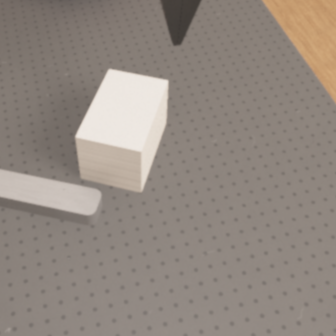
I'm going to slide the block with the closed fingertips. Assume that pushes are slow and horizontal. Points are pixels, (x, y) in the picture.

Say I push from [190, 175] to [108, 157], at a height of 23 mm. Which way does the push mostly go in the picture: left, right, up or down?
left

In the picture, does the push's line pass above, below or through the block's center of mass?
Below it

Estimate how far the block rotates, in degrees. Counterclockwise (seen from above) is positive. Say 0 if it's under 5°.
-37
